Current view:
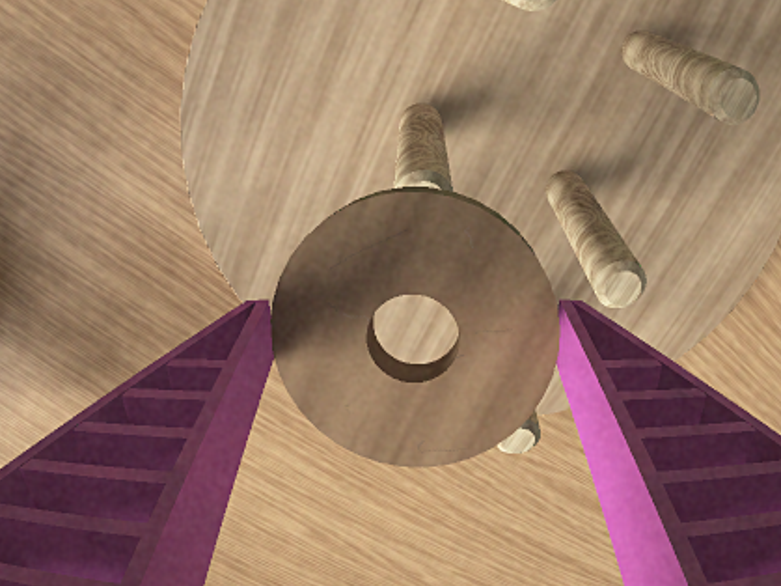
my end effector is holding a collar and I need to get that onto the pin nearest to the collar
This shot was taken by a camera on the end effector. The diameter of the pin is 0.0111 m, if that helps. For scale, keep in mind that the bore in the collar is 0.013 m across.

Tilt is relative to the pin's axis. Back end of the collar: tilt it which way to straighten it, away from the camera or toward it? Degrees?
Away from the camera, 14.4°
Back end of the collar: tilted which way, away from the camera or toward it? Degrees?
Toward the camera, 14.4°
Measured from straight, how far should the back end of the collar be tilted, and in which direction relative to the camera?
14.4°, away from the camera
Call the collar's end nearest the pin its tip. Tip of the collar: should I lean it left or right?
Left.
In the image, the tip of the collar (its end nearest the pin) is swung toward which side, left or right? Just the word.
right
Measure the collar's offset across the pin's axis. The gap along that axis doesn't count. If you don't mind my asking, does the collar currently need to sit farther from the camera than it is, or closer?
closer
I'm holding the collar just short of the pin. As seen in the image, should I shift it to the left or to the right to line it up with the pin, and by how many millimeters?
To the right, 2 mm
